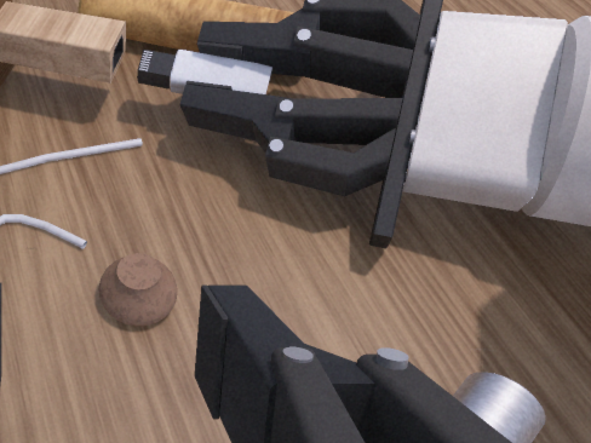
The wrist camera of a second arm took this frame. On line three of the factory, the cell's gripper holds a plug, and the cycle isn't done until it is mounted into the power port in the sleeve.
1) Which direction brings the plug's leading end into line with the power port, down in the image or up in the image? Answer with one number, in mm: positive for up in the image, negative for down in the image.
+3.1
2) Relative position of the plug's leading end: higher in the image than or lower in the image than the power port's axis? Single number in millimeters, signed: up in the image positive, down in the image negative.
-3.1
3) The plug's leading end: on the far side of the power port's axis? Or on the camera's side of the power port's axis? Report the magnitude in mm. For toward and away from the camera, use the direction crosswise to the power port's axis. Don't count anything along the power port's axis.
far side, 2.1 mm
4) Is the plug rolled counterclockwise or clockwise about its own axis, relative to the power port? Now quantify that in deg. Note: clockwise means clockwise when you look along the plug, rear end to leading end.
counterclockwise, 27 deg
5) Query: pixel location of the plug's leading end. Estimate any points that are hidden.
(141, 64)
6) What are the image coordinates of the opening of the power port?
(118, 52)
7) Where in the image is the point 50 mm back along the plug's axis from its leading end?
(266, 87)
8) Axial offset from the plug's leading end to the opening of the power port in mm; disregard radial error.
10.0 mm
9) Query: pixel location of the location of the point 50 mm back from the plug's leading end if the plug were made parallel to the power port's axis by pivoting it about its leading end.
(266, 87)
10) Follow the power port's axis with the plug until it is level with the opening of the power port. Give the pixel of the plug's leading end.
(117, 60)
